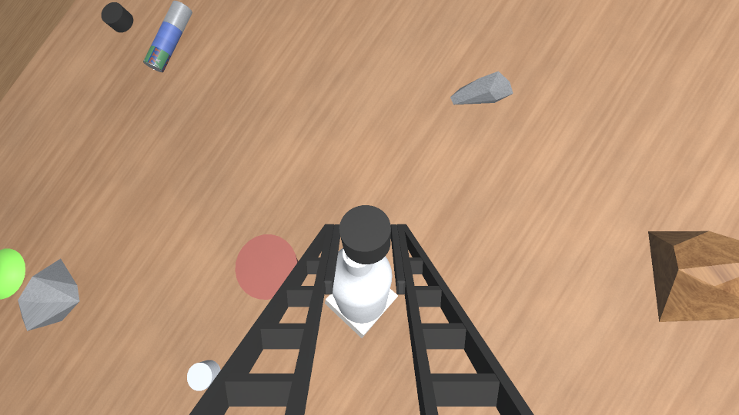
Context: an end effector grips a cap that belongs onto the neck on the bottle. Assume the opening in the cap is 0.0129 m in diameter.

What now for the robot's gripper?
Swing the cap's rear end 7 deg toward the camera, pivoting on its leading end. Shift the cap 4 mm left and 1 mm toward the camera. Then slide it straight on.
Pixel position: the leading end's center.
(366, 242)
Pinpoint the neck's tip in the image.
(357, 252)
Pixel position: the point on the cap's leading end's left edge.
(342, 243)
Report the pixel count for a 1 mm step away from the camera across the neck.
2.5
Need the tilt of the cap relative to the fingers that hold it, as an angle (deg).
50
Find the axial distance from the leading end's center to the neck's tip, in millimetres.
11
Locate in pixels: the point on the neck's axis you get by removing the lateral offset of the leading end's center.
(356, 244)
